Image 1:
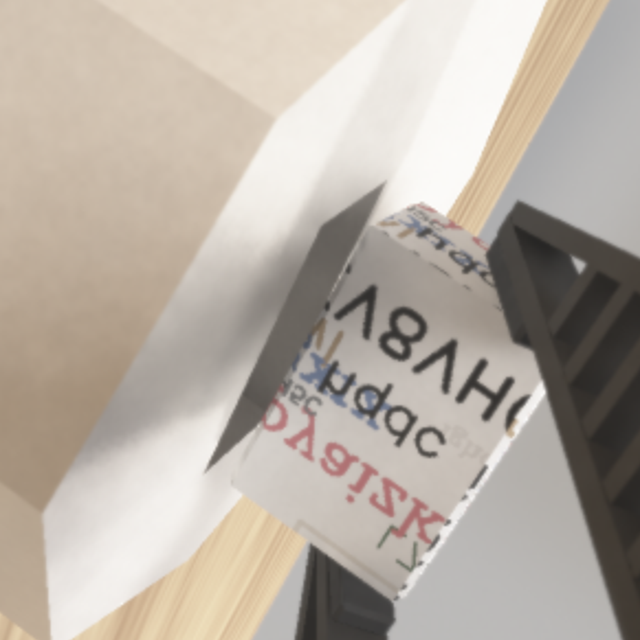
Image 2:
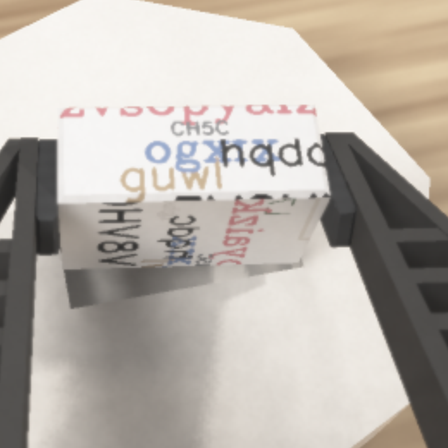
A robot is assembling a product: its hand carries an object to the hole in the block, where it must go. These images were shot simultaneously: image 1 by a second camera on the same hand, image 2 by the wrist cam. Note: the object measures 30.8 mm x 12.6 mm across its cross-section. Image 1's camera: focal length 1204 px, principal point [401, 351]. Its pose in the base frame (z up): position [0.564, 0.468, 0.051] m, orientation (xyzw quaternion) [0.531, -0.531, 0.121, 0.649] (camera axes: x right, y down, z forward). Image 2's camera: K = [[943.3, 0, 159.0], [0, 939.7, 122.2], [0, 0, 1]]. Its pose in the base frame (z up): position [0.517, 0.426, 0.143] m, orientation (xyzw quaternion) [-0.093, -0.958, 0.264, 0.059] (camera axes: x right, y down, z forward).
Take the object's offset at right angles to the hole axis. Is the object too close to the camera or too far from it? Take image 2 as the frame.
Too far

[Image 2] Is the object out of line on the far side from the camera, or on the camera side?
On the far side from the camera, 1.3 mm.

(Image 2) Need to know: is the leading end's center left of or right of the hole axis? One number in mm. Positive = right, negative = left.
-0.5

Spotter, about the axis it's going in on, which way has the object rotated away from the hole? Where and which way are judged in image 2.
Clockwise

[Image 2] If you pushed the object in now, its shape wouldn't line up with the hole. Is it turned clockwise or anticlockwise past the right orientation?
It's turned clockwise past it.
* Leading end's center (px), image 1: [320, 340]
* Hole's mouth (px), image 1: [292, 331]
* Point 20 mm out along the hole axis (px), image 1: [464, 450]
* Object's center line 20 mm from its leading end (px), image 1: [491, 459]
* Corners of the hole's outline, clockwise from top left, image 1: [321, 225], [388, 179], [270, 414], [202, 475]
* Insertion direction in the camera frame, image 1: [-0.82, -0.56, 0.13]
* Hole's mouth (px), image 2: [178, 241]
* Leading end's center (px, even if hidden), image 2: [177, 224]
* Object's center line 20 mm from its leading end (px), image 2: [191, 151]
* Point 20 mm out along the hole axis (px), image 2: [192, 171]
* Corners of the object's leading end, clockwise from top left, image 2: [67, 189], [281, 185], [291, 260], [67, 266]
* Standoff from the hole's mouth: 2.5 mm
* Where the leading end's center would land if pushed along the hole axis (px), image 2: [176, 232]
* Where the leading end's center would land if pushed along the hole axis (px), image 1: [299, 326]

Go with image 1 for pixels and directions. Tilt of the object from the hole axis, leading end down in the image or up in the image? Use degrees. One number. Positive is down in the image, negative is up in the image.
0.0
